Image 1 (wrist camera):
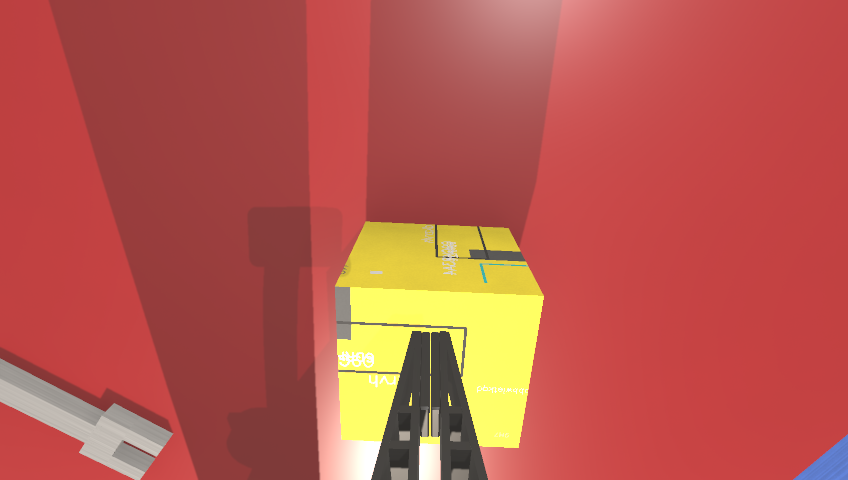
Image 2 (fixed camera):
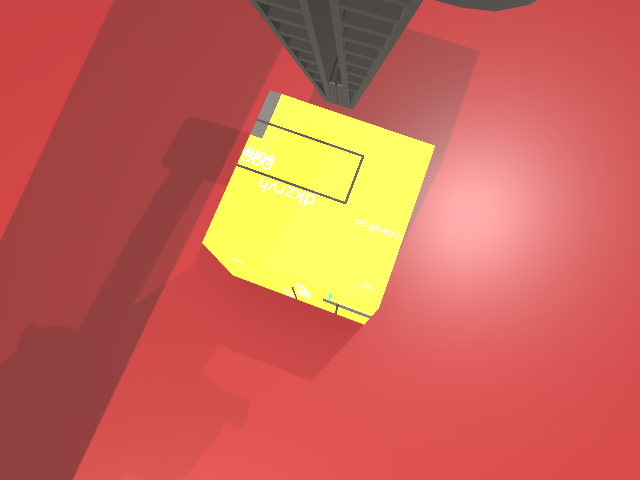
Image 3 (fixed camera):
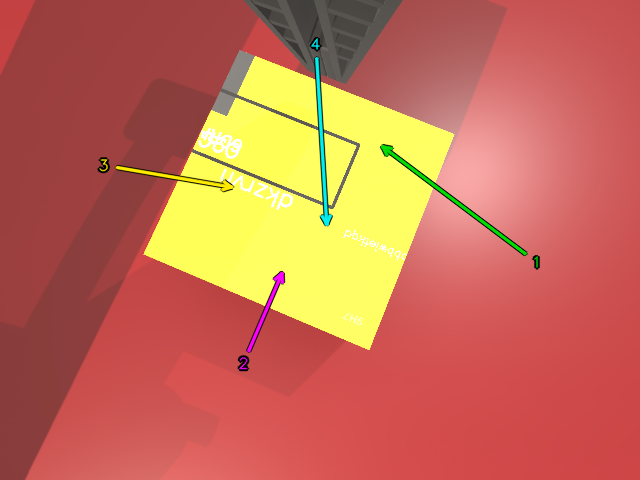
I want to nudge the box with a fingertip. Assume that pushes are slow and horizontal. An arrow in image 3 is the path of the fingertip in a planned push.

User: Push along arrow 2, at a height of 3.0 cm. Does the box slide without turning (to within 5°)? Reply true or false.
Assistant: true

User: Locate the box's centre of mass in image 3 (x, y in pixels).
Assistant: (305, 215)
